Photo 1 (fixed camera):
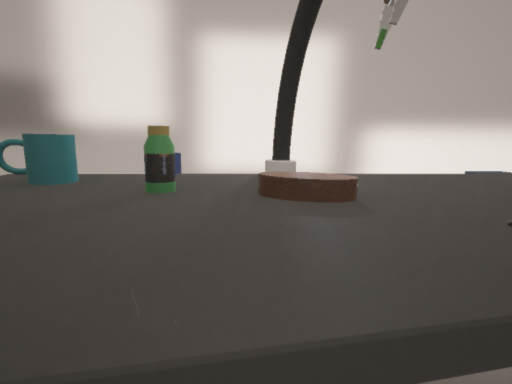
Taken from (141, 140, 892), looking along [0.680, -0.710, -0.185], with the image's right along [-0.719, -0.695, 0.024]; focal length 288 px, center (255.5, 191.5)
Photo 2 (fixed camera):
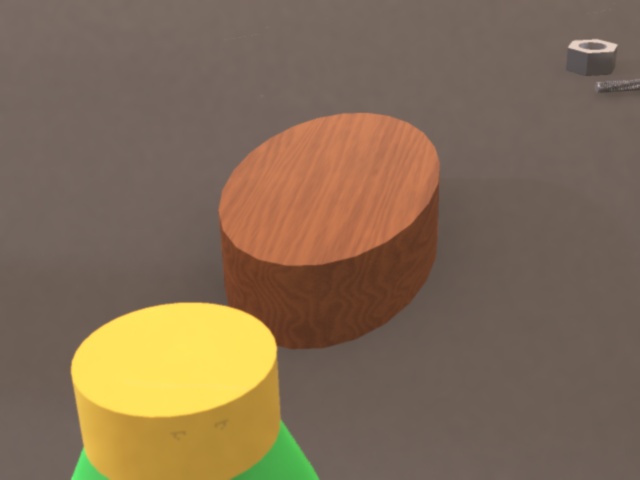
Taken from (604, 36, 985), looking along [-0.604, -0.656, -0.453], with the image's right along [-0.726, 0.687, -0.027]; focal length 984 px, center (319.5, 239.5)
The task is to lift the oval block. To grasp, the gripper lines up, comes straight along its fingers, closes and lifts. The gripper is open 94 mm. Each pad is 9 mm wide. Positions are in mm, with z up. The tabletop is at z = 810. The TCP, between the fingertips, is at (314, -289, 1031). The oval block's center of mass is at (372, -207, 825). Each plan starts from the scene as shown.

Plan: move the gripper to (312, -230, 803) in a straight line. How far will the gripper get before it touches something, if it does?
About 228 mm

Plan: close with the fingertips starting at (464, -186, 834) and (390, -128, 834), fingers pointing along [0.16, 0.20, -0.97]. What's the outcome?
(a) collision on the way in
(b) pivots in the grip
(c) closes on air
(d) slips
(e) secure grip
d

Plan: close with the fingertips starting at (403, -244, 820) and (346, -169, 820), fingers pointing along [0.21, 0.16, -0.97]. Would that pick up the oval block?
Yes.

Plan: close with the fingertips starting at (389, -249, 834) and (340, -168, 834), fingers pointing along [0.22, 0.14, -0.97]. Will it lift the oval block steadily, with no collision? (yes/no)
yes

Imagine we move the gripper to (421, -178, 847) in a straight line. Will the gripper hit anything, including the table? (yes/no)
no

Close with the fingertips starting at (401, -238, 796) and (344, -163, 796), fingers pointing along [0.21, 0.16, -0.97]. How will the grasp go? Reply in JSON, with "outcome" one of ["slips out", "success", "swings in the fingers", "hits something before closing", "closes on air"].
{"outcome": "hits something before closing"}

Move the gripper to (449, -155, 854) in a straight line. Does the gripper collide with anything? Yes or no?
No

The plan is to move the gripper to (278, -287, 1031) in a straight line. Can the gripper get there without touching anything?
Yes.

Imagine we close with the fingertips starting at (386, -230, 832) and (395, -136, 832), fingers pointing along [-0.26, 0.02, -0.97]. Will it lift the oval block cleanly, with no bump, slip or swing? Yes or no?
No

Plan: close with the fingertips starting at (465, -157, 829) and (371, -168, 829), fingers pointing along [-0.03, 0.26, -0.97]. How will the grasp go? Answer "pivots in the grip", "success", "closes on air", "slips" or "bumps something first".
bumps something first

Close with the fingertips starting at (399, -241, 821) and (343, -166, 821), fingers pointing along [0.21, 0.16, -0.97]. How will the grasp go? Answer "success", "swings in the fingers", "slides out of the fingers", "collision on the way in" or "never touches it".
success

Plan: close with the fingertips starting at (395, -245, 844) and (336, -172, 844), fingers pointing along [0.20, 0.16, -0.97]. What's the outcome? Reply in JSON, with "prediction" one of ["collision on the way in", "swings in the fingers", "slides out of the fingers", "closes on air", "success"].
{"prediction": "closes on air"}

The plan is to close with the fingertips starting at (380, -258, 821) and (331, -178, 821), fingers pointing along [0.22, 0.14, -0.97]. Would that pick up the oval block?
Yes.

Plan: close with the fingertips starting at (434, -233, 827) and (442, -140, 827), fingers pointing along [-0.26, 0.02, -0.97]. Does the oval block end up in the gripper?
No

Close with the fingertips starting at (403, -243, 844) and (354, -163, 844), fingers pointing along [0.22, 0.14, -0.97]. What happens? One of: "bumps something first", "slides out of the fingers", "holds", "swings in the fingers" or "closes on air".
closes on air

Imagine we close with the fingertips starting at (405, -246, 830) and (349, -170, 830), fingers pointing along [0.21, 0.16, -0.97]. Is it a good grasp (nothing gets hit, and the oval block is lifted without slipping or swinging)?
Yes.

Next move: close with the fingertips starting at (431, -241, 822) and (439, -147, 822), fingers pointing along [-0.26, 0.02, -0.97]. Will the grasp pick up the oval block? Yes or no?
No
